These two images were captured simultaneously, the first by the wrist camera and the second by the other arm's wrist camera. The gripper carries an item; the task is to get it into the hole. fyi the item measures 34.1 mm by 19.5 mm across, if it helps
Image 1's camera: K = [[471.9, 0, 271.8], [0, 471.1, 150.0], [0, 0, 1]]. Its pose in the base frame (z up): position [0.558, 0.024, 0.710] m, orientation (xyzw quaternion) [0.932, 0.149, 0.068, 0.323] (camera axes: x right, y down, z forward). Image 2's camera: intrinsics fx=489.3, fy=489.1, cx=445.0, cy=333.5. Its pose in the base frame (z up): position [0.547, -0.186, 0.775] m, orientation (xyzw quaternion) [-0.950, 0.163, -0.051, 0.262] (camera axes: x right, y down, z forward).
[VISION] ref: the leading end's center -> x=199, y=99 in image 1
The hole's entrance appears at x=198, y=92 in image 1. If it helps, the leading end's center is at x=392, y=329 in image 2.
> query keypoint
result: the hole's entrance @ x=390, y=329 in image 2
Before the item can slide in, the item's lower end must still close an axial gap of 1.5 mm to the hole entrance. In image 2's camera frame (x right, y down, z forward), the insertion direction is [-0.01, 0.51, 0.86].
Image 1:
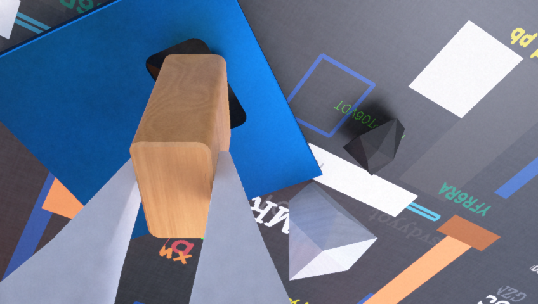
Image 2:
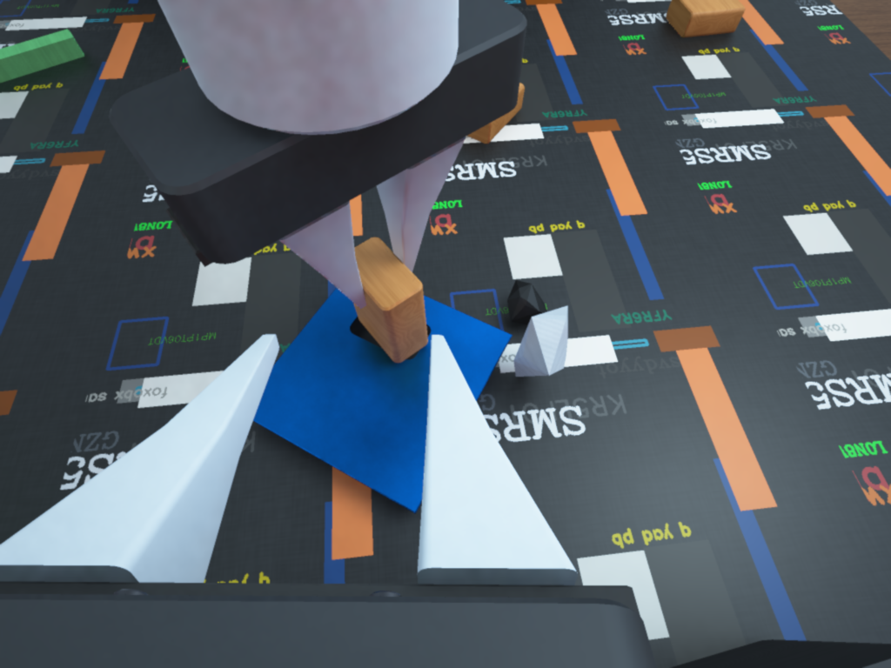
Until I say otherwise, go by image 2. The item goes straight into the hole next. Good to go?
No. Roll the item 23.4 degrees counterclockwise, as seen from its rear end. Shift the item 1 mm left and 1 mm away from the camera. Then guide it straight in.
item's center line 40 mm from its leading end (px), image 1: x=180, y=179
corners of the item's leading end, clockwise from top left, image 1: x=166, y=55, x=223, y=55, x=228, y=137, x=178, y=137
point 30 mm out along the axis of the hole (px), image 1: x=188, y=147
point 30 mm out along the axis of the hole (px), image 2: x=384, y=292
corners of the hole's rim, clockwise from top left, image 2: x=370, y=298, x=434, y=327, x=411, y=362, x=346, y=330
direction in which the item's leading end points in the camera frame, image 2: [0.02, 0.49, 0.87]
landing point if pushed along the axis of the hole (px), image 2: x=393, y=331
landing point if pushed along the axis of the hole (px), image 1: x=199, y=97

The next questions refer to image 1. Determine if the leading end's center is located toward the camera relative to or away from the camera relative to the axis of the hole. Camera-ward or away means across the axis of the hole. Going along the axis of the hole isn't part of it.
away

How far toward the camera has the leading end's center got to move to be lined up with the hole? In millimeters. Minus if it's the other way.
2
